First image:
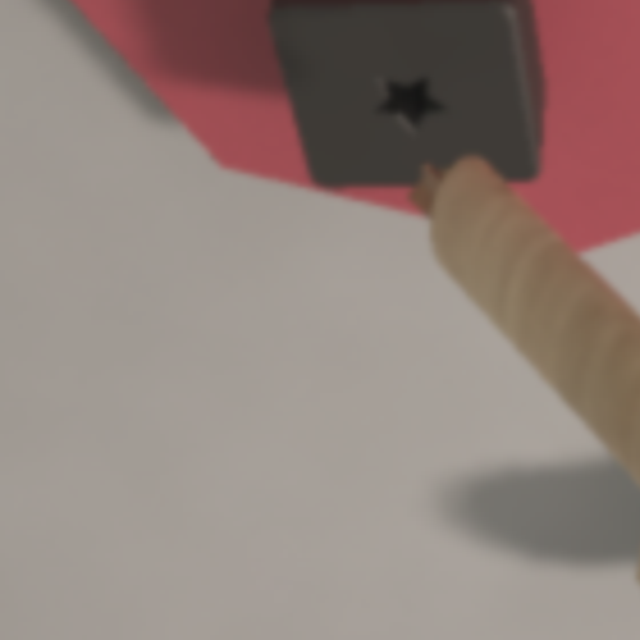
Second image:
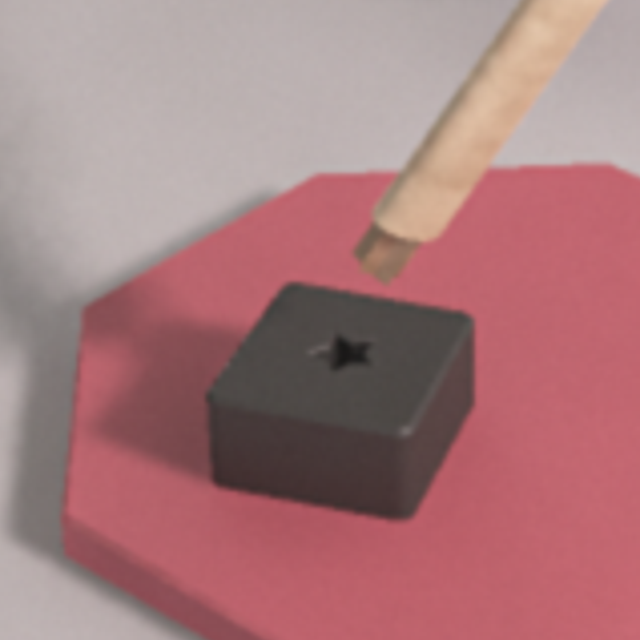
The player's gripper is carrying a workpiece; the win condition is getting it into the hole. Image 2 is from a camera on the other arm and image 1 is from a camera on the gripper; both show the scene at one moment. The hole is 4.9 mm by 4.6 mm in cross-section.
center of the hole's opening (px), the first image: x=408, y=103
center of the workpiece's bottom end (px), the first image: x=435, y=187
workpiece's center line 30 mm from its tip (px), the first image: x=638, y=397
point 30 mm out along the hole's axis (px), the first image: x=369, y=461
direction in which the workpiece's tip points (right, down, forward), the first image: [-0.48, -0.50, 0.72]
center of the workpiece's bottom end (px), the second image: x=373, y=269
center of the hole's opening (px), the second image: x=344, y=352
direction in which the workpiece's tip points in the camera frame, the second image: [-0.59, 0.77, 0.23]
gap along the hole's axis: 7.9 mm
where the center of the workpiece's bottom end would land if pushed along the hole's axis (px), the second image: x=375, y=356
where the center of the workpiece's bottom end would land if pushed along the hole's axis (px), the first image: x=444, y=99
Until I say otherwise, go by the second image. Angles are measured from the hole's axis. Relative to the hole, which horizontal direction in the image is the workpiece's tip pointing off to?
Left
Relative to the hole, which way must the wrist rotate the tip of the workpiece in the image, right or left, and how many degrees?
Right, 33 degrees
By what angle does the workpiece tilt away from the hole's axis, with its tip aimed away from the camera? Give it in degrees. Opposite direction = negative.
-6
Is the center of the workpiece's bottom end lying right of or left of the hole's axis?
right
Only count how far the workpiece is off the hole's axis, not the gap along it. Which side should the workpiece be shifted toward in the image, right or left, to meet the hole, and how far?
Left, 2.3 mm
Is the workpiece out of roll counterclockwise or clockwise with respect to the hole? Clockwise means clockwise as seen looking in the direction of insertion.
clockwise
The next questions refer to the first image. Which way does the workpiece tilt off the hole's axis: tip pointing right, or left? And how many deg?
left, 23 degrees
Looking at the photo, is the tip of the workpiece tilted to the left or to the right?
To the left.
